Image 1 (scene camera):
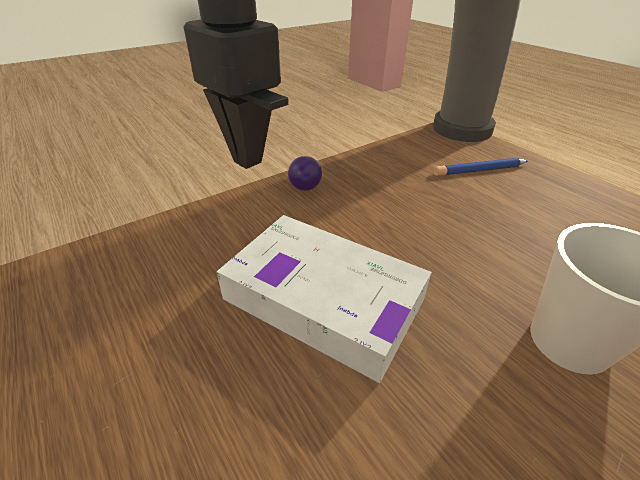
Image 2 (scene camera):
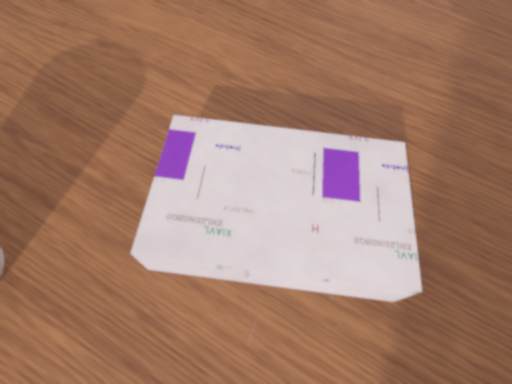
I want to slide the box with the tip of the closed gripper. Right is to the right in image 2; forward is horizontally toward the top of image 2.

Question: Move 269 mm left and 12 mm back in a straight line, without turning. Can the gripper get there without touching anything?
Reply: No.
